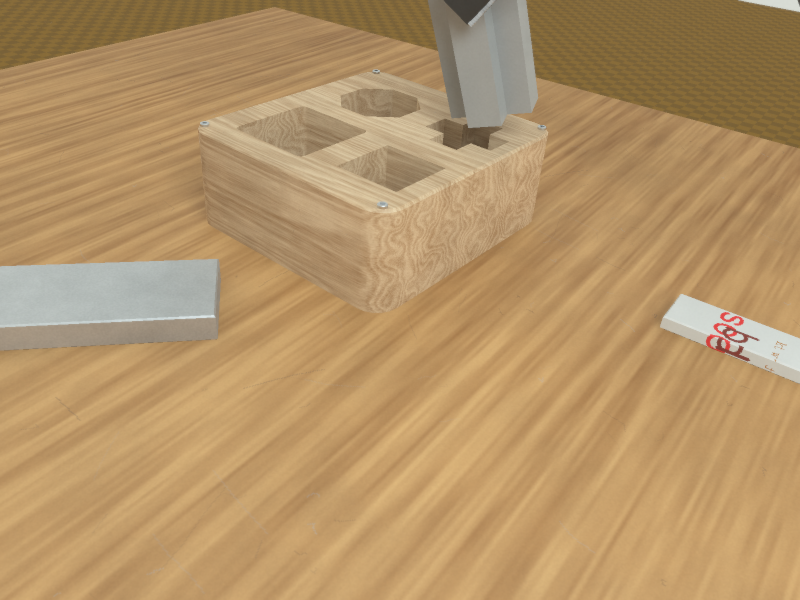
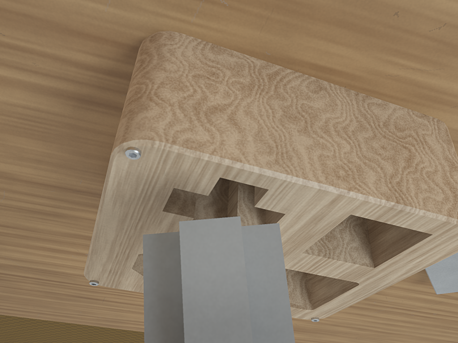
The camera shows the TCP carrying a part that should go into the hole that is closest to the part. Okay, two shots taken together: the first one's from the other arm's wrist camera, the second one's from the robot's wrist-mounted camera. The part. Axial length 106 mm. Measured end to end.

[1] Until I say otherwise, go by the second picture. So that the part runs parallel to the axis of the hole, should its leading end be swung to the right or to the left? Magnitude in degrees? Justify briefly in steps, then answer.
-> Leading end at [212, 234]
20 mm back along its center line: [217, 308]
If it were straight, that would be at [206, 305]
The difference has a component of 11.2 px to the right
At about 3.85 px/mm, that's 11.2 / 3.85 = 2.9 mm
Its tail end leans asin(2.9 / 20) = 8° that way, so its leading end points to the left
Final answer: 8° right

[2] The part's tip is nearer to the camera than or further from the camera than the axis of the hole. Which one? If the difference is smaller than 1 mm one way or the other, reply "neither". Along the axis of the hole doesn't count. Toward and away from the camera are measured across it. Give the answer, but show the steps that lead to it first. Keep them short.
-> The second picture: leading end at [212, 234], hole at [223, 212]
The first picture: leading end at [494, 108], hole at [466, 133]
Let g be the gap along the axis, d the offset away from the second picture's camera, and s the offset to the right in the second picture
s ≈ -2.8 mm
In the second picture it looks 6.4 mm out along the axis: 0.87 g + 0.5 d + 0.01 s = 6.4
In the first picture it looks 10.9 mm across the axis (right is positive): -0.96 d - 0.28 s = 10.9
Solving: g = 13.4 mm, d = -10.5 mm
Final answer: nearer

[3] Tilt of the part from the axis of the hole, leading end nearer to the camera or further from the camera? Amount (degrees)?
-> 15° nearer

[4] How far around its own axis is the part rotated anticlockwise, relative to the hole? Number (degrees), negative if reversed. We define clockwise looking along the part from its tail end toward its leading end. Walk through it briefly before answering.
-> Across its leading end, its midline runs from [147, 240] to [276, 229]
Matched to the hole, that would run from [147, 235] to [270, 234]
So it's rolled about 21° anticlockwise
Final answer: +21

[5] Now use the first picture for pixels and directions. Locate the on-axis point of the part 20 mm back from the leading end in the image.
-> [487, 64]

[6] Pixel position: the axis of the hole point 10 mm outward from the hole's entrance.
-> [469, 112]

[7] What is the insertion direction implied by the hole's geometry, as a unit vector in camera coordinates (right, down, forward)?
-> [-0.06, 0.82, 0.57]

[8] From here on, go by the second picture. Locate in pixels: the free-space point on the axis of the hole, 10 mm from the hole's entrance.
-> [221, 240]

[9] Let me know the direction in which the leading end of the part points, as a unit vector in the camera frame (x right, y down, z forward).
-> [-0.09, -0.93, 0.35]

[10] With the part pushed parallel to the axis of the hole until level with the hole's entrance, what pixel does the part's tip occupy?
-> [215, 194]

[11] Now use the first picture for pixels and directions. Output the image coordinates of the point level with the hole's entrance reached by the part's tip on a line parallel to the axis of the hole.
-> [490, 136]
